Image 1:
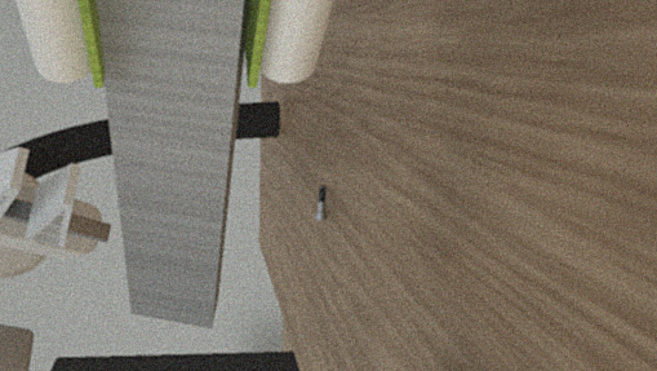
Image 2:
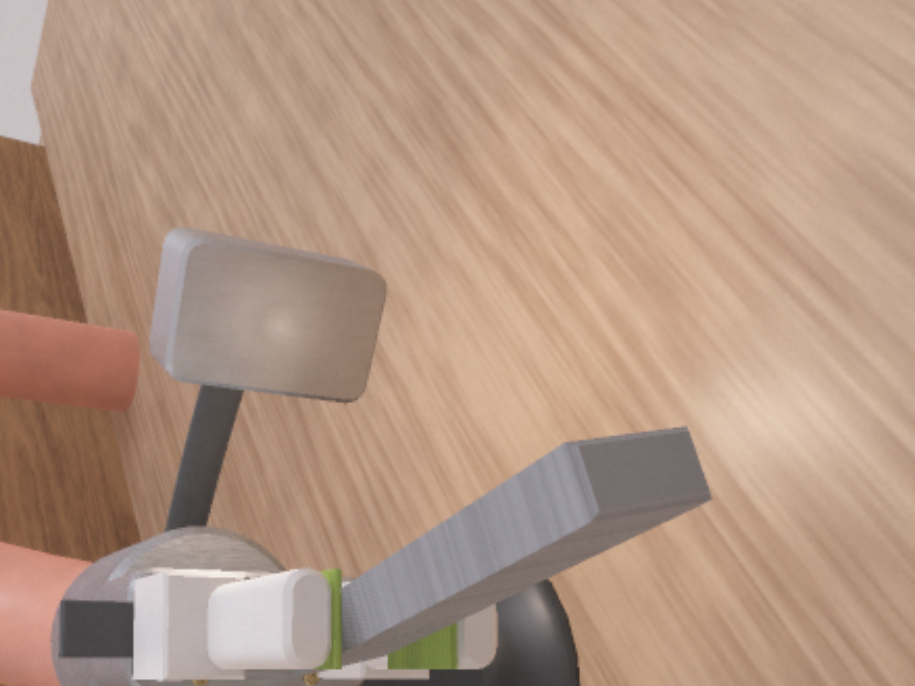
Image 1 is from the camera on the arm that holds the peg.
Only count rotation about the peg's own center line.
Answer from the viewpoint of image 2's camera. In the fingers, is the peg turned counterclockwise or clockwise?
counterclockwise
